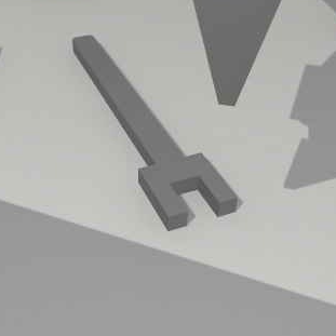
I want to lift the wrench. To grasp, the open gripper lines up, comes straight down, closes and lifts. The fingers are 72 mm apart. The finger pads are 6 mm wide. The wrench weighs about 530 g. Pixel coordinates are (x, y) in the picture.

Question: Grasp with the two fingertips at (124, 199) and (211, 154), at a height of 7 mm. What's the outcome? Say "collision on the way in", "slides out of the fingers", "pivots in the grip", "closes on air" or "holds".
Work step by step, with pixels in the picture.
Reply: Way in: clear.
The fingers overlap it by 5 mm from their tips.
Width at the pads: 48 mm
Once gripped, the pads press on it about 10° from head-on.
Weight: about 530 g
Center of mass: (134, 116), 71 mm horizontally from the middle of where it's gripped
That's more twist than the pads can resist.
Answer: pivots in the grip
